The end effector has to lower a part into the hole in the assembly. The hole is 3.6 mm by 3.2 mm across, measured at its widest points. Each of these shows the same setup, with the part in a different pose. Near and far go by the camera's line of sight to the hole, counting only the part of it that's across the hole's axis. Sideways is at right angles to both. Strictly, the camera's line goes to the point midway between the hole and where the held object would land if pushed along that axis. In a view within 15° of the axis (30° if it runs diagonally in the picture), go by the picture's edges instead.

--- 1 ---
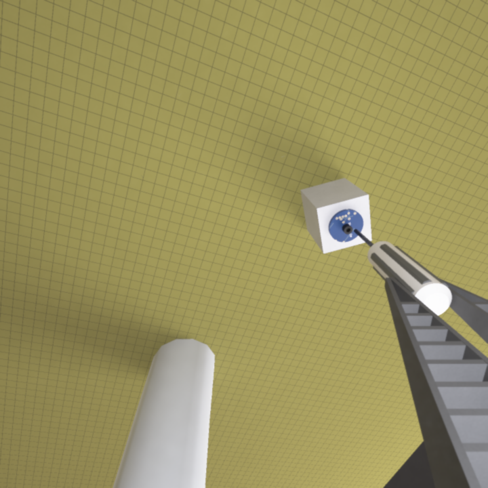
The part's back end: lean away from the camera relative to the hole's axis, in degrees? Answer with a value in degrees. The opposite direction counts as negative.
-10

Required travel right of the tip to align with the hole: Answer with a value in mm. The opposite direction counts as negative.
-3.6

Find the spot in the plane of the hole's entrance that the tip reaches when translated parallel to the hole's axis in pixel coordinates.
[354, 229]

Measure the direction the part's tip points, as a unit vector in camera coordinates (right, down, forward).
[0.00, -0.33, 0.94]

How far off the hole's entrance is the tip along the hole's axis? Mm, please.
2.3 mm

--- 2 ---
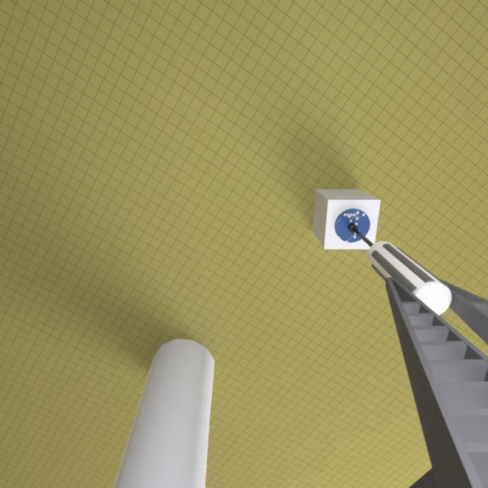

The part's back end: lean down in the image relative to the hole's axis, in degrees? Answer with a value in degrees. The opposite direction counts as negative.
0

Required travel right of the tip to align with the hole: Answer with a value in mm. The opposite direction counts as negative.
0.0

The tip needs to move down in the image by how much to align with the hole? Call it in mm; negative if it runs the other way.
0.0

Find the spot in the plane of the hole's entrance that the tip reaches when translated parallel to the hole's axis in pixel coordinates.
[353, 229]

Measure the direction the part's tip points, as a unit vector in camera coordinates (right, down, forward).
[0.00, -0.33, 0.94]

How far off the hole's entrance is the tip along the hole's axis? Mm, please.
3.8 mm

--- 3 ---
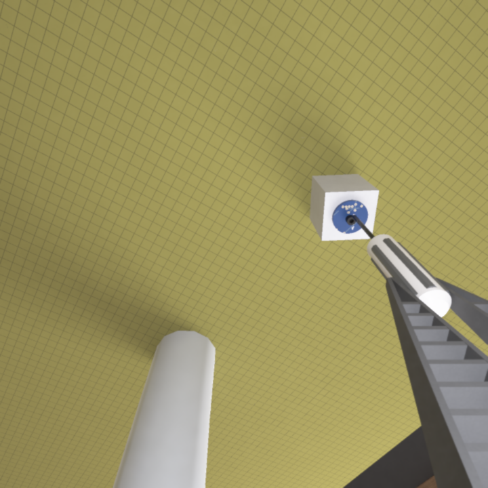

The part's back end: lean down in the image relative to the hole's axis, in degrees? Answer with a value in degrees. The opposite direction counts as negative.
0

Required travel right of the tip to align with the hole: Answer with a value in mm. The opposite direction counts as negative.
-0.2

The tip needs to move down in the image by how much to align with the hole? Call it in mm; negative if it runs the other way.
5.1

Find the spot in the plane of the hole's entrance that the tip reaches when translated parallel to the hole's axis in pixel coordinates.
[352, 214]

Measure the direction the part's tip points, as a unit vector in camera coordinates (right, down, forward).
[-0.03, -0.45, 0.89]

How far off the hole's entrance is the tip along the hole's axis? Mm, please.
2.8 mm

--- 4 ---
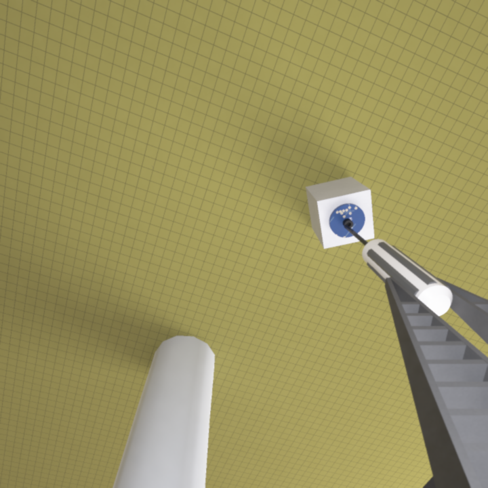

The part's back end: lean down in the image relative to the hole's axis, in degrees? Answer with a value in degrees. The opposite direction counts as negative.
-2

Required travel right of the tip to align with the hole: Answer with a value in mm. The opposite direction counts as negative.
2.8

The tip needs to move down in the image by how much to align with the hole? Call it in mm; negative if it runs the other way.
-0.5

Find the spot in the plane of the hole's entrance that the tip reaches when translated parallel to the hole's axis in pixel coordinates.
[345, 225]

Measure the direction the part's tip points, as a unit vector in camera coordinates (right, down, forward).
[-0.08, -0.37, 0.93]

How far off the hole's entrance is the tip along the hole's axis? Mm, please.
1.8 mm

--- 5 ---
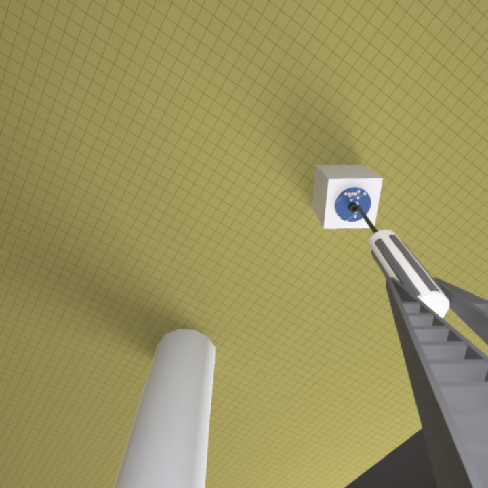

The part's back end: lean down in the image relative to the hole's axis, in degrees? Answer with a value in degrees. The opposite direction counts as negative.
6

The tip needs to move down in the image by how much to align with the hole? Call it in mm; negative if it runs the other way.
3.9

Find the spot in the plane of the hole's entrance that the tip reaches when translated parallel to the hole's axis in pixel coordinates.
[355, 203]

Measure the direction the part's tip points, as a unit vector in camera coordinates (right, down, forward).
[-0.01, -0.53, 0.85]

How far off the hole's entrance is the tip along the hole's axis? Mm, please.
5.5 mm

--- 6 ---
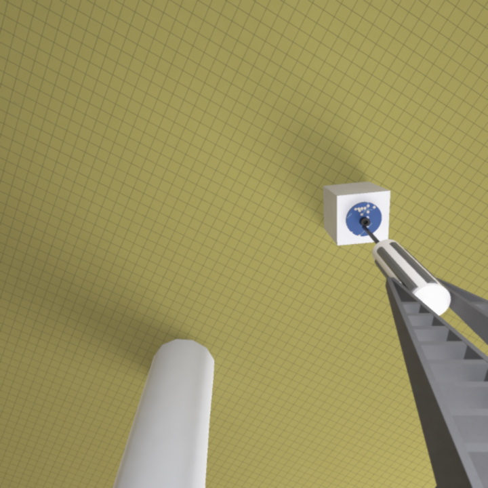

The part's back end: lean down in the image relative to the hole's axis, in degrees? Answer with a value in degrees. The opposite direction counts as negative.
2

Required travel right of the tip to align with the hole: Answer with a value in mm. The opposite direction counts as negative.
2.5

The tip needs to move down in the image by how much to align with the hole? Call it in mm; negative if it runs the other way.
-2.1

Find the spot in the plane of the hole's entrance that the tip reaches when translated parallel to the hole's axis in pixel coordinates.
[362, 225]

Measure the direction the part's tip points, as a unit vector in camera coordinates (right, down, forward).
[0.06, -0.36, 0.93]

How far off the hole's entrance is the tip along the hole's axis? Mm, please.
3.7 mm

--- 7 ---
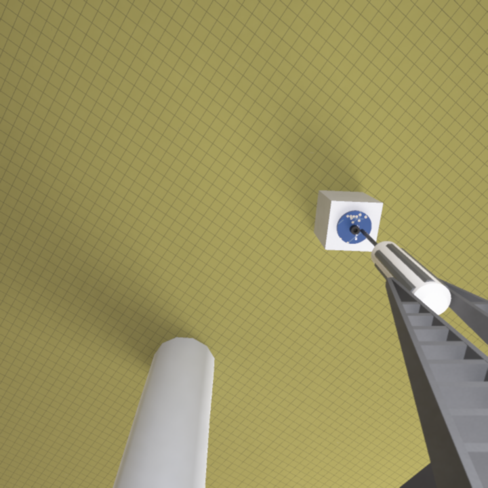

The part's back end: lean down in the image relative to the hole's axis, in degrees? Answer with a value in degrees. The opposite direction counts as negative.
0

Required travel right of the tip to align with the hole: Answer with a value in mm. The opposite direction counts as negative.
-2.4

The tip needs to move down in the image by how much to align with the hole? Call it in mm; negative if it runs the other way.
2.1

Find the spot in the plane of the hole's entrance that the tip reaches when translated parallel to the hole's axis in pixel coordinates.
[359, 228]

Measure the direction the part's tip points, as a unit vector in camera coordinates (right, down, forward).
[0.05, -0.33, 0.94]

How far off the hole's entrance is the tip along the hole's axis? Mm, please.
6.4 mm

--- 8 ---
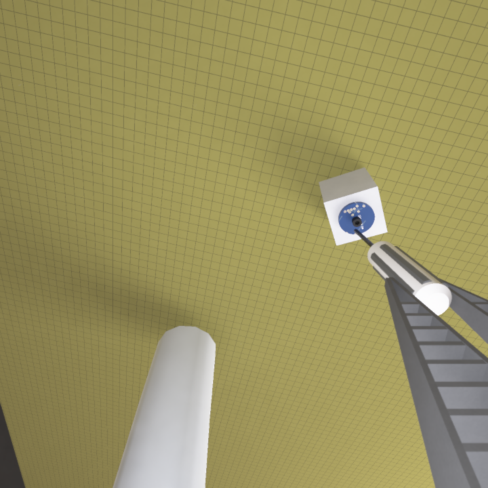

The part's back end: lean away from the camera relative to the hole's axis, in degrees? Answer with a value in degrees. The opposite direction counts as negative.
-7

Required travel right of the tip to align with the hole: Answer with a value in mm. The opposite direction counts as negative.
3.2

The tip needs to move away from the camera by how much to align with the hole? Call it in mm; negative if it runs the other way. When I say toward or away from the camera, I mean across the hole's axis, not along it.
-2.4

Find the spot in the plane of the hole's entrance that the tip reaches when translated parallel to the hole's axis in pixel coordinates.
[354, 227]

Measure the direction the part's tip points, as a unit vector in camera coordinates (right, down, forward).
[0.00, -0.33, 0.94]

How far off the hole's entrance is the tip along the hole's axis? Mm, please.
5.6 mm
